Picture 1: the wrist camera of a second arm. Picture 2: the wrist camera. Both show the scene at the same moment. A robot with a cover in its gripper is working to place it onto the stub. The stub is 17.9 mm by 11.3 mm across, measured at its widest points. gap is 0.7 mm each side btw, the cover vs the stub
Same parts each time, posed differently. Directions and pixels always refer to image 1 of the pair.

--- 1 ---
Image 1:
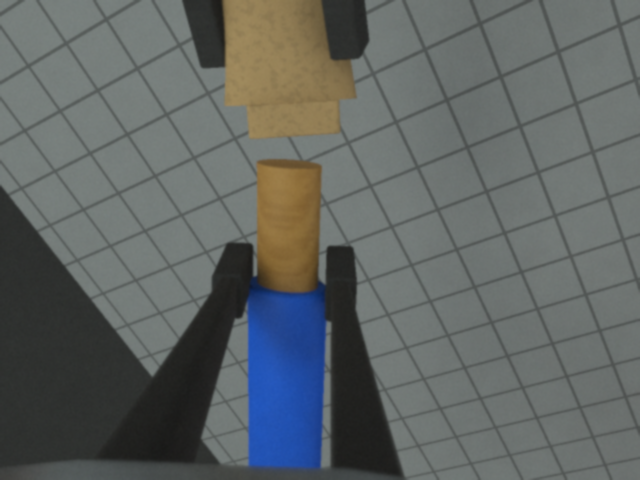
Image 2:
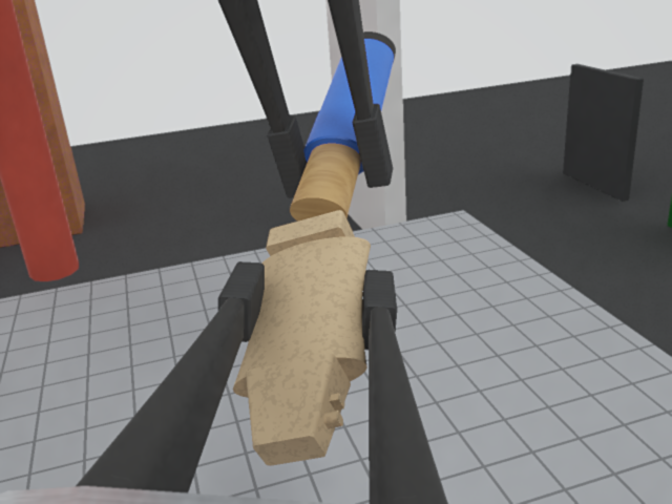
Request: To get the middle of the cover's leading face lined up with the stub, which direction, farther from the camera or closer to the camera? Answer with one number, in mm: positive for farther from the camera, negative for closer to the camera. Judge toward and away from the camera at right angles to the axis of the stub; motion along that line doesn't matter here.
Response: -4.7
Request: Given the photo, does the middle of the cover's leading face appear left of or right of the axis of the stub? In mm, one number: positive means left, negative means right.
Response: -1.0
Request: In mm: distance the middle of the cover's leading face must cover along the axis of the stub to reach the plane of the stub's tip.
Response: 7.3 mm

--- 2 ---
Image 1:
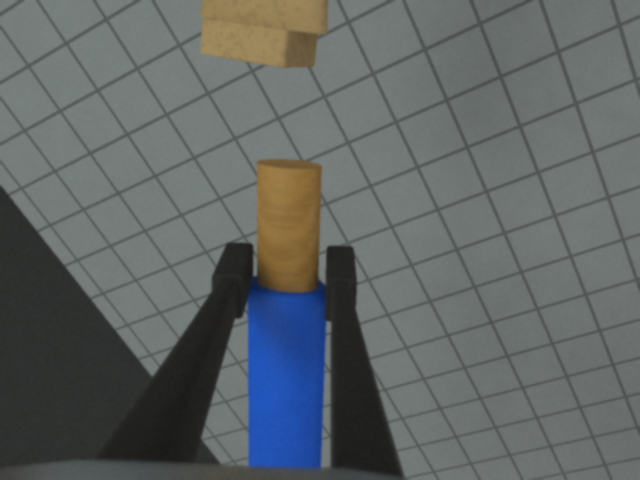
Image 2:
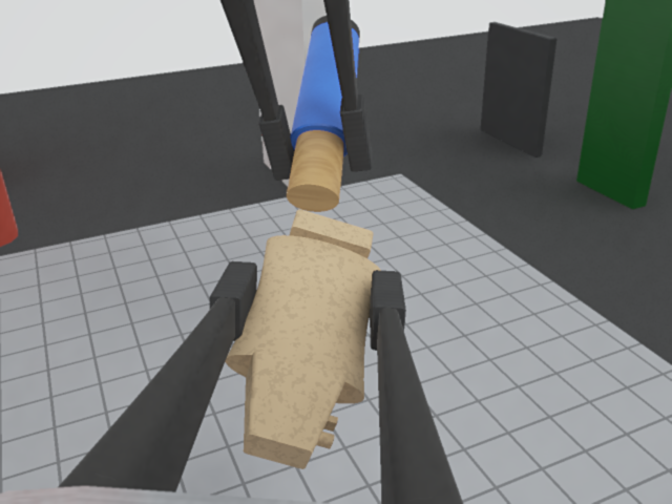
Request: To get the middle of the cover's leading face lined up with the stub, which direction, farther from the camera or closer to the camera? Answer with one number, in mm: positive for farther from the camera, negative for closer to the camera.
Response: +2.2
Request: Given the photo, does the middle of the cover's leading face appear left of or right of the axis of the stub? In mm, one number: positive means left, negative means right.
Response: +8.1
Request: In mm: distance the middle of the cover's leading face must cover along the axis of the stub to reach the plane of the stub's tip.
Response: 26.4 mm

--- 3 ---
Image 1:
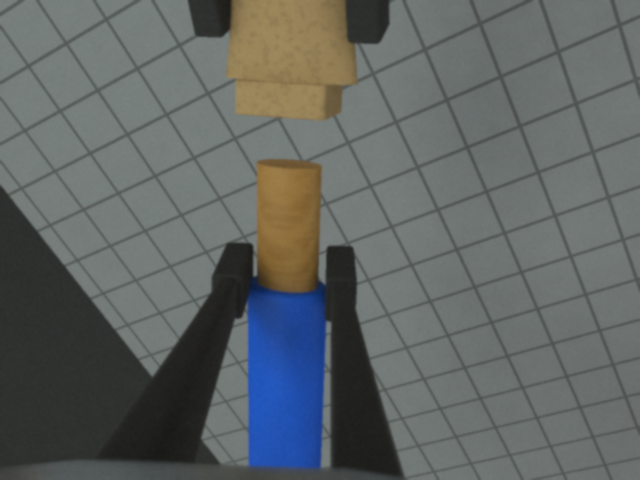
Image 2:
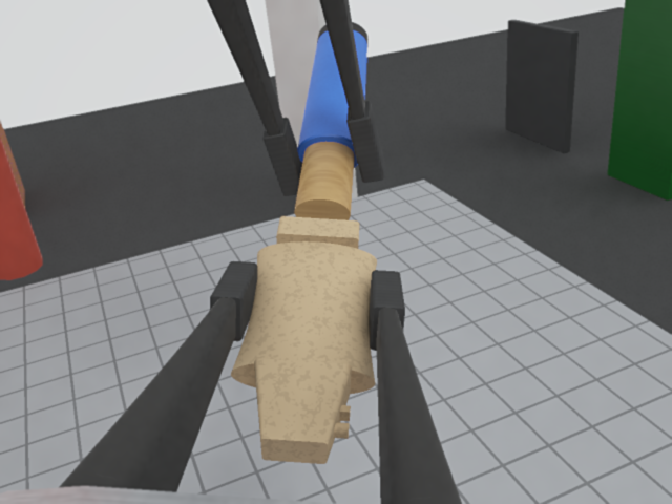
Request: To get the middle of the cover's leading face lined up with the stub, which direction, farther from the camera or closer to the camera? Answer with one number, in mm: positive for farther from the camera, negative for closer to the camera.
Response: 0.0
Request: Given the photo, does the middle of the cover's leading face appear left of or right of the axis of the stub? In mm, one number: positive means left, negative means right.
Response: 0.0
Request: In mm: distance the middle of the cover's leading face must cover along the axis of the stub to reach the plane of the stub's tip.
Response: 13.2 mm

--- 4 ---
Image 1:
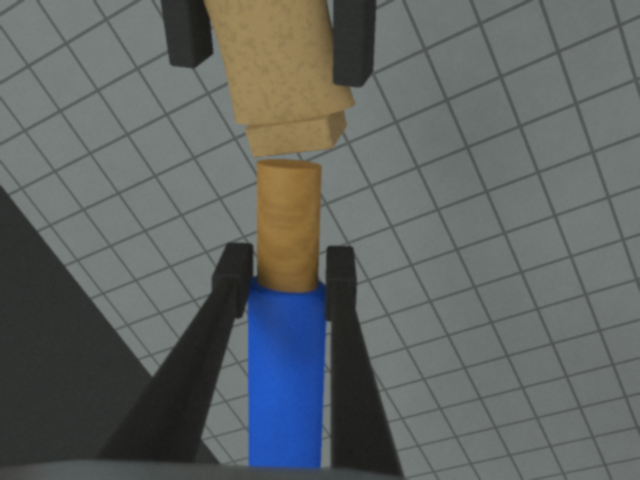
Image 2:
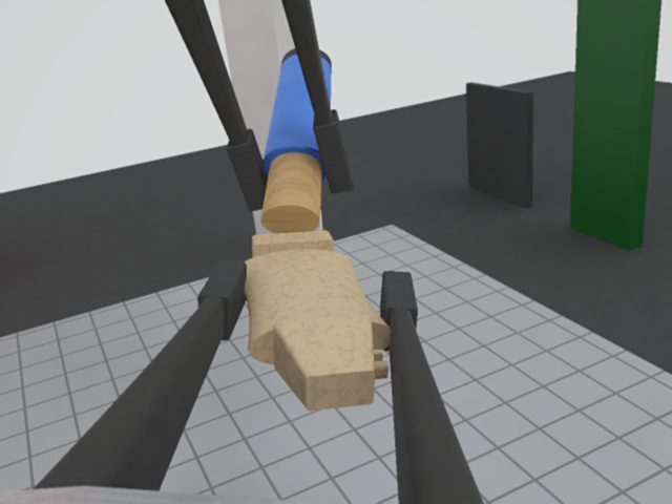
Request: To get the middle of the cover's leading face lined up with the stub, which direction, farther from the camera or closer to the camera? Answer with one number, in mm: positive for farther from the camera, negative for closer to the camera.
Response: -10.5
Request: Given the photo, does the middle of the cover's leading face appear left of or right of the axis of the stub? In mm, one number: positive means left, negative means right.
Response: -3.1
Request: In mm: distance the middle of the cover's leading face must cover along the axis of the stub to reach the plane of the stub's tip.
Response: 4.2 mm
